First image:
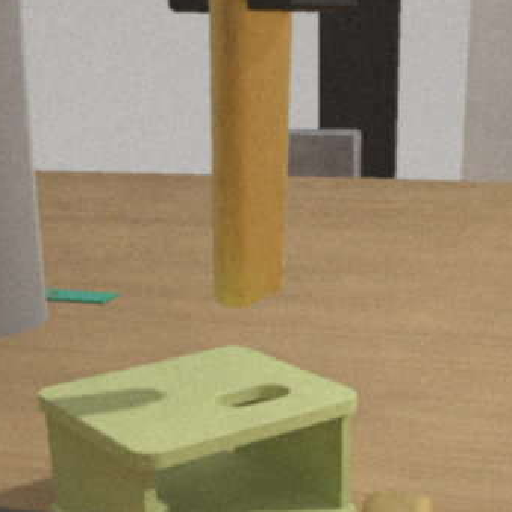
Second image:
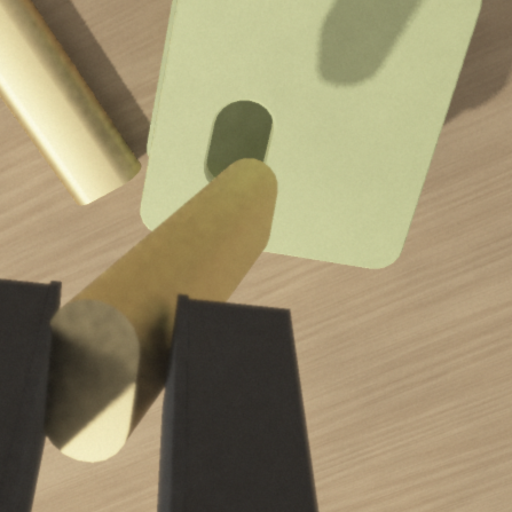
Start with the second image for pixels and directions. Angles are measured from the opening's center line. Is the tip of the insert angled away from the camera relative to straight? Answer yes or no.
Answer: yes

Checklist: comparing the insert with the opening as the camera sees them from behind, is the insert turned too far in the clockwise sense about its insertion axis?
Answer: No

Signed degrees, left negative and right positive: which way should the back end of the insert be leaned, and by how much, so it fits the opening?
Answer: +14°

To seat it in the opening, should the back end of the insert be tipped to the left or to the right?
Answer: right

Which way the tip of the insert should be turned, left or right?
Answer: It should be turned to the left.
